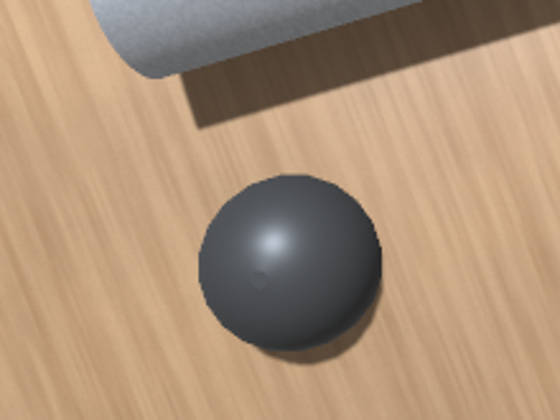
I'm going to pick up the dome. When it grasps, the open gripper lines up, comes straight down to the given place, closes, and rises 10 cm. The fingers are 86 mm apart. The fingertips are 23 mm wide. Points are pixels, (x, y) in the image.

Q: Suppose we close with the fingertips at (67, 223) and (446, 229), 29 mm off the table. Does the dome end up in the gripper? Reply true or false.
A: false
